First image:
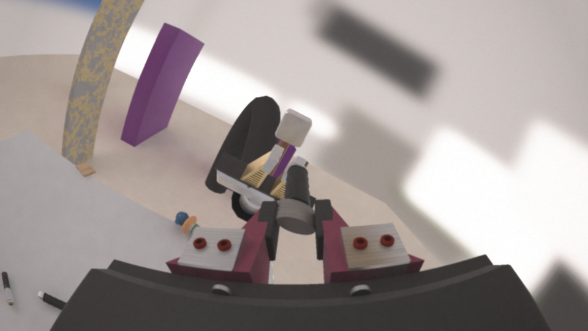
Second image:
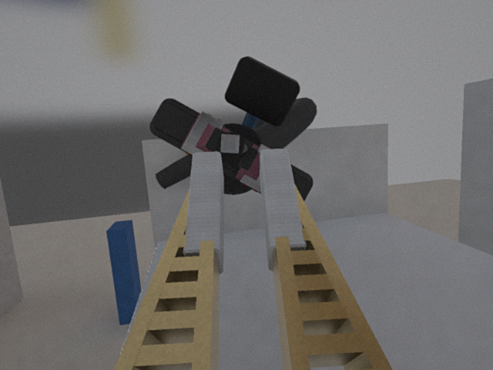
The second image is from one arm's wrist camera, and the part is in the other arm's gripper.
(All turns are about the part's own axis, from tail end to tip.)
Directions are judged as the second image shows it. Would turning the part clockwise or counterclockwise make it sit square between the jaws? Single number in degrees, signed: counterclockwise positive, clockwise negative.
-25

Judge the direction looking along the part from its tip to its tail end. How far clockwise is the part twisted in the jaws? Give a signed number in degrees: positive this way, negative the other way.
-25

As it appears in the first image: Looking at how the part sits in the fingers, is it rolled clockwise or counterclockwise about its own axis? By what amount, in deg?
25 degrees clockwise

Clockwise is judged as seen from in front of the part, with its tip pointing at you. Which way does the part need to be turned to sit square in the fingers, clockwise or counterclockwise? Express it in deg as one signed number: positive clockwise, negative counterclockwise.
+25
